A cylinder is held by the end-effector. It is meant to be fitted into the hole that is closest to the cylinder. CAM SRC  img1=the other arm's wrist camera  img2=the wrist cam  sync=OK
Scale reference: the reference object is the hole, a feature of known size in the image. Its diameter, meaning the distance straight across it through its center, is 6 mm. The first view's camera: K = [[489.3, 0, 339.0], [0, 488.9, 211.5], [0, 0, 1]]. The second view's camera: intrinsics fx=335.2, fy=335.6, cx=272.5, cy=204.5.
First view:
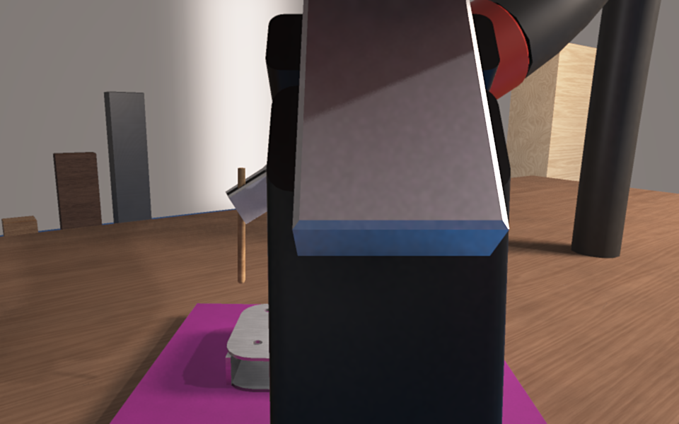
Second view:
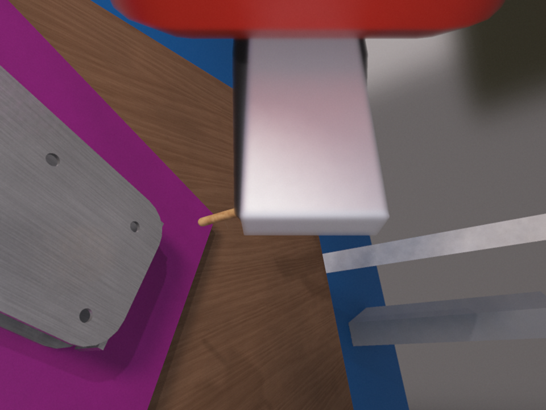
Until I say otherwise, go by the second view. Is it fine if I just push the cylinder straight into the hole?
Not yet. Shift the cylinder 7.3 mm toward the top of the picture and 5.4 mm toward the viewer. Then slide it straight in.

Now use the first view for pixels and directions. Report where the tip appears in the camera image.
(241, 283)

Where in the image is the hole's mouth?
(257, 342)

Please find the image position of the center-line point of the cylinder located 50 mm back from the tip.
(241, 200)

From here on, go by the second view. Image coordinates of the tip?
(199, 222)

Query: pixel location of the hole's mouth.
(135, 226)

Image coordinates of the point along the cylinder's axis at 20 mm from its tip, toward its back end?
(231, 213)

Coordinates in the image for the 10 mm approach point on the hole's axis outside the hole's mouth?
(148, 222)

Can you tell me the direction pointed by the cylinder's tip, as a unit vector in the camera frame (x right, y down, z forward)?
[-0.84, 0.24, 0.48]

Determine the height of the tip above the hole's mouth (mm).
37.4 mm

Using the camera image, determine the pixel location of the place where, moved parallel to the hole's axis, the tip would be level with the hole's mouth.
(146, 237)

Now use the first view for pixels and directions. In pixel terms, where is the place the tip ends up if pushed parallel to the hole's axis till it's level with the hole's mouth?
(242, 341)

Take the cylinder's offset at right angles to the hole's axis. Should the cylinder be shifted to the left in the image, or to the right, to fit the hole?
It should be shifted to the right.
